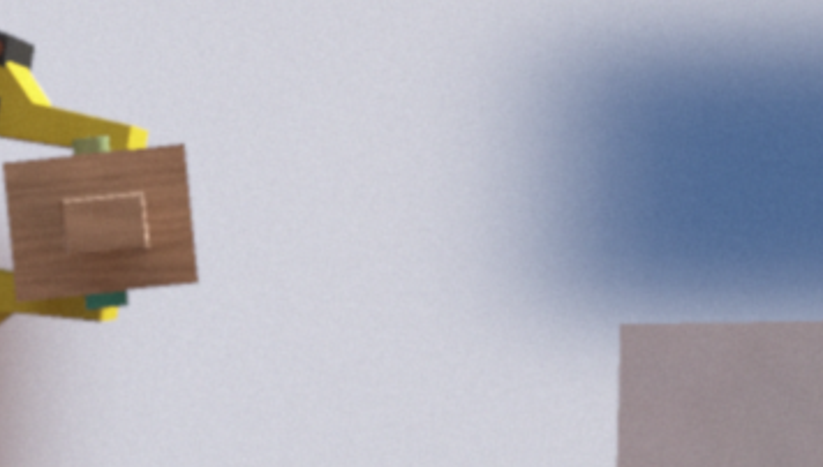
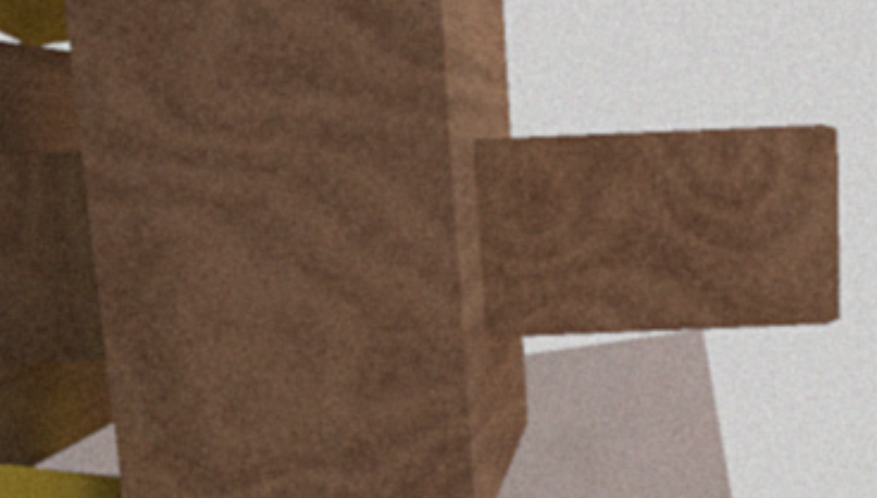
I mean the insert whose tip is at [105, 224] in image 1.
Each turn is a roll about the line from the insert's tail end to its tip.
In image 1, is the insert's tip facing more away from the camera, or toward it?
Toward
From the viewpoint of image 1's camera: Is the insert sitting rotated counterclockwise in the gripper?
Yes
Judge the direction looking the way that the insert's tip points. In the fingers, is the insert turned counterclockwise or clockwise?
Clockwise
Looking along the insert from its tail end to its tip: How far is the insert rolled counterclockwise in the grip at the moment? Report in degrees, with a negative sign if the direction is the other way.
-15
